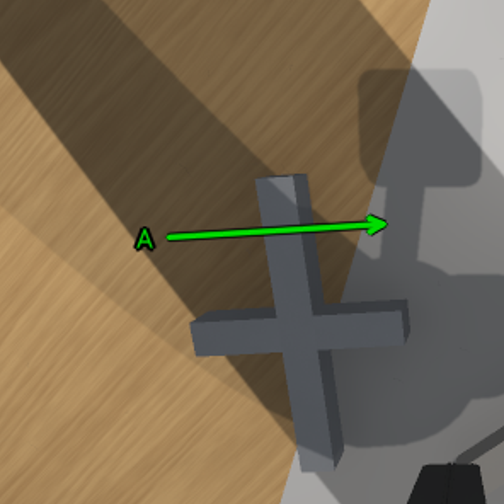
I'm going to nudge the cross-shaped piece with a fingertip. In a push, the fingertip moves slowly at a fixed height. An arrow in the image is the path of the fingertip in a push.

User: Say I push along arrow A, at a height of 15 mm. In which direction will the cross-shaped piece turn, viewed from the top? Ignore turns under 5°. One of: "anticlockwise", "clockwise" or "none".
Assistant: clockwise
